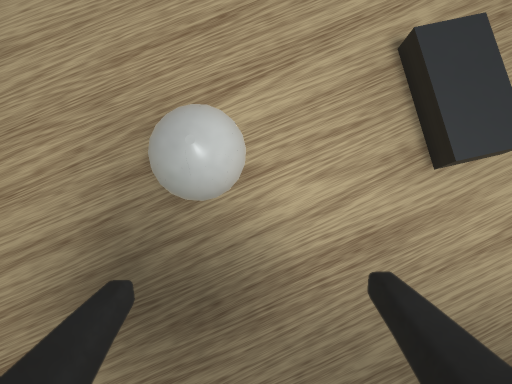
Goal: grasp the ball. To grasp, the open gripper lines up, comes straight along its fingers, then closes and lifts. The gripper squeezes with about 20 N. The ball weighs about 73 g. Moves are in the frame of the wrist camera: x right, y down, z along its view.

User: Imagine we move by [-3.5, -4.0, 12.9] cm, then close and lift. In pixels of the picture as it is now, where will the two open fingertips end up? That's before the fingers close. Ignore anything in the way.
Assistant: [148, 171] and [248, 168]

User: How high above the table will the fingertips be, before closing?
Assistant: 3.2 cm

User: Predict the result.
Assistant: It's held firmly, and lifts cleanly.

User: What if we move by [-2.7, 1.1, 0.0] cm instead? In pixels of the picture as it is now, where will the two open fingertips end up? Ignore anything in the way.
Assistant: [33, 333] and [268, 325]

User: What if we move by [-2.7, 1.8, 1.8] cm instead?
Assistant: [69, 332] and [267, 325]

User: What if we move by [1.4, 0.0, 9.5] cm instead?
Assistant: [219, 241] and [337, 238]
